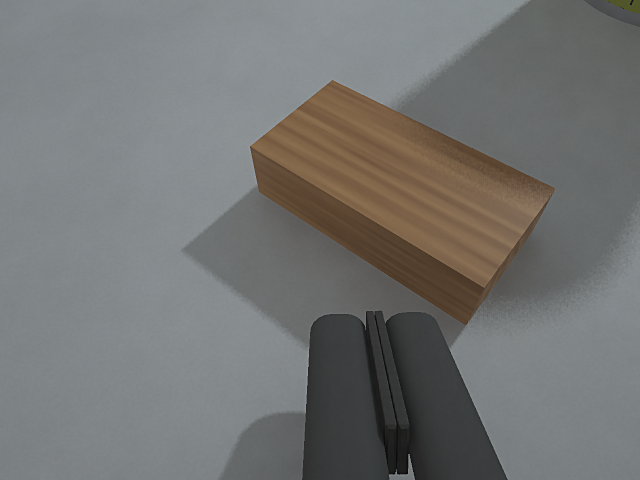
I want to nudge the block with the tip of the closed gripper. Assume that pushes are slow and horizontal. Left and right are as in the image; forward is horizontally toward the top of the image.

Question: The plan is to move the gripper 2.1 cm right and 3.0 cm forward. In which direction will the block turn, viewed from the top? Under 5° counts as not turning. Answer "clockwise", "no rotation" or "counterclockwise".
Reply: counterclockwise

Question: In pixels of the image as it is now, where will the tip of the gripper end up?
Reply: [443, 226]

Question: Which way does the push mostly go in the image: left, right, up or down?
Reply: up

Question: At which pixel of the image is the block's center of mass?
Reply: [392, 190]

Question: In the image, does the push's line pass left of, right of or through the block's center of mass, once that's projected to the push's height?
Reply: Right of it

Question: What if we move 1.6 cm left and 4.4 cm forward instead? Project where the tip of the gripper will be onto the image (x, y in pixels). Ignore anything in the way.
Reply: [307, 189]
